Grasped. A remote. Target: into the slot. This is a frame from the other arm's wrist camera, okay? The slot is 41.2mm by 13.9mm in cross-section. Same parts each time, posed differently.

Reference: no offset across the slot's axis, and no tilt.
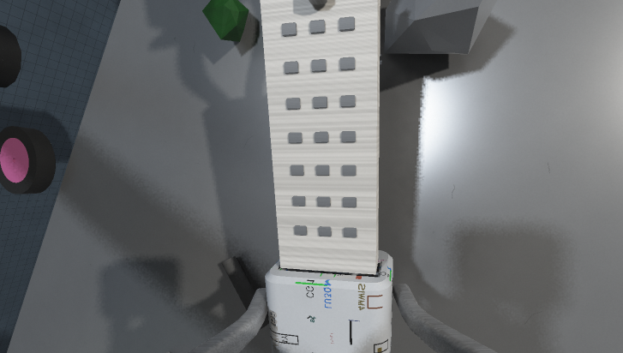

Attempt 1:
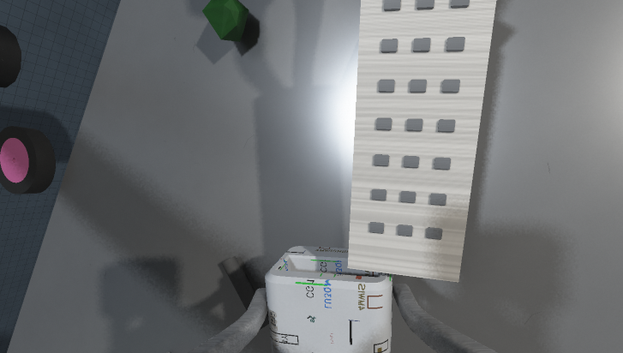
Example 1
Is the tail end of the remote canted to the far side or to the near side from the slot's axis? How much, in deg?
2 degrees to the far side

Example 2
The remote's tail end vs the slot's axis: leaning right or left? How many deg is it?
3 degrees right

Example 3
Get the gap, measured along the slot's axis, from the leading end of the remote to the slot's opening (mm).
3.4

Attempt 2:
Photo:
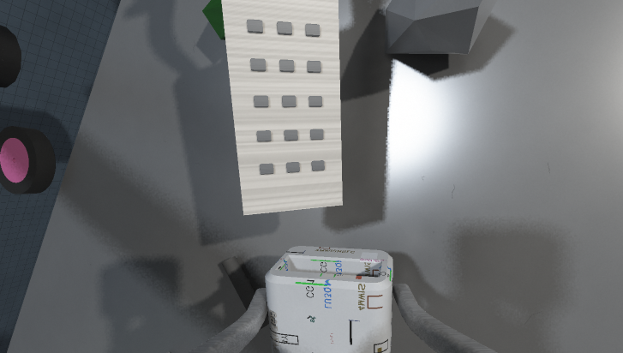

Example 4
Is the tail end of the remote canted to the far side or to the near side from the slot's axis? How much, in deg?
0 degrees

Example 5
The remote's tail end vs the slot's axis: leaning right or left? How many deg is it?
0 degrees

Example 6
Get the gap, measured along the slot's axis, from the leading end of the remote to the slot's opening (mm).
25.1

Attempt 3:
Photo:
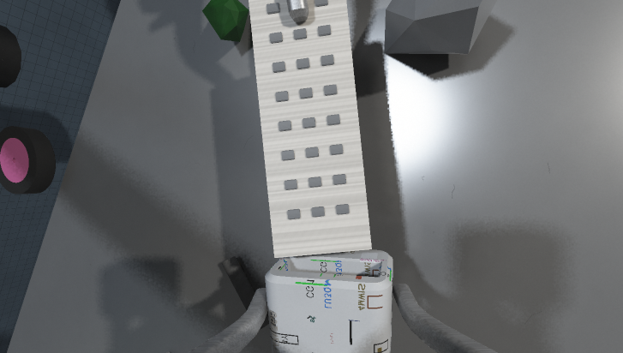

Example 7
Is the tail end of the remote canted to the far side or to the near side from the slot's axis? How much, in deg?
15 degrees to the far side

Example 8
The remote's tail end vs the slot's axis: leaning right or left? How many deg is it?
4 degrees left

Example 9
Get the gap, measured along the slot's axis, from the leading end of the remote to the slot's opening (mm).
5.9

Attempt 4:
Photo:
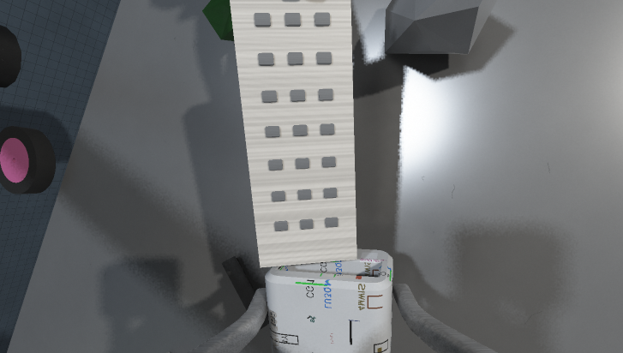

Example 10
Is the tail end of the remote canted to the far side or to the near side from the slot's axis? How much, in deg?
1 degree to the near side

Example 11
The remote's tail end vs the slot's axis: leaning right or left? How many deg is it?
1 degree left

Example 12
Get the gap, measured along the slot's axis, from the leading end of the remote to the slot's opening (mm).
2.9

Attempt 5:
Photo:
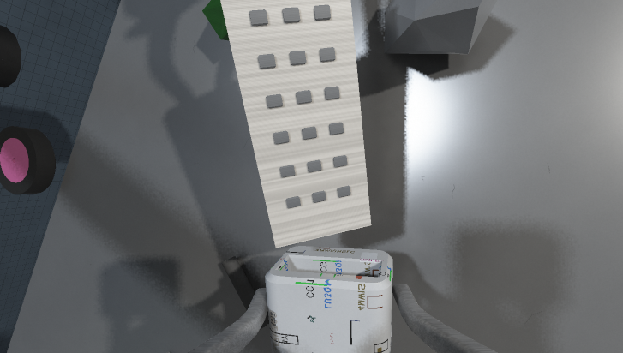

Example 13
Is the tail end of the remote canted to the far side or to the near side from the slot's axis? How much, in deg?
7 degrees to the near side

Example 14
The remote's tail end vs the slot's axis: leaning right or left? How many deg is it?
6 degrees left

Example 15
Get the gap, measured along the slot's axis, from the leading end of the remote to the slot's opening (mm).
15.0
